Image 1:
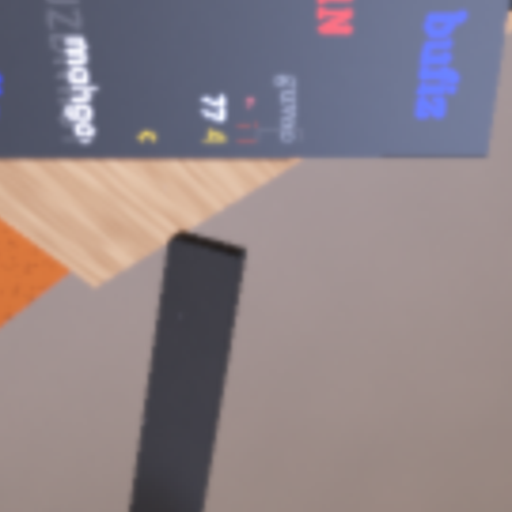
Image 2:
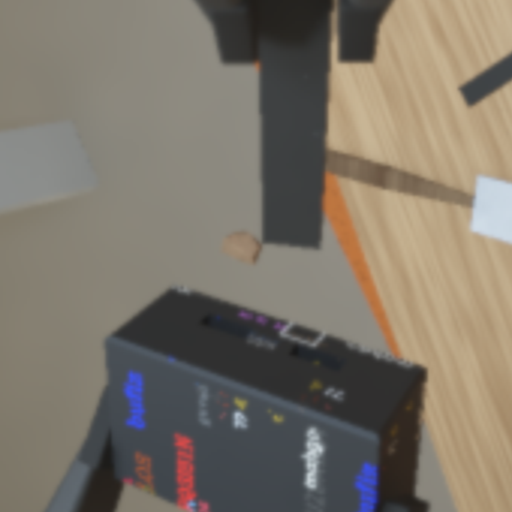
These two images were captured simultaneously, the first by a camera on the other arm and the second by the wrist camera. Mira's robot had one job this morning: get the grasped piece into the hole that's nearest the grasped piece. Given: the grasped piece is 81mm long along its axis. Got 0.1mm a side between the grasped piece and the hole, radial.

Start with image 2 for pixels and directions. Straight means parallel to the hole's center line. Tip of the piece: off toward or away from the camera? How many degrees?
Away, 20°

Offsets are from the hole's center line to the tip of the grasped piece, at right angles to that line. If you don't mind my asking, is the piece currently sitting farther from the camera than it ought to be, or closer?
farther

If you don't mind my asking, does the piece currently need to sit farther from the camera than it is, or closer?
closer

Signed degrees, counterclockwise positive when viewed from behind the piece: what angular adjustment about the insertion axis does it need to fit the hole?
-21

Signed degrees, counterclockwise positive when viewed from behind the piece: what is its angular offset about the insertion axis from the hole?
+21

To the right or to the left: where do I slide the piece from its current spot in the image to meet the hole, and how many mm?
To the right, 5.9 mm
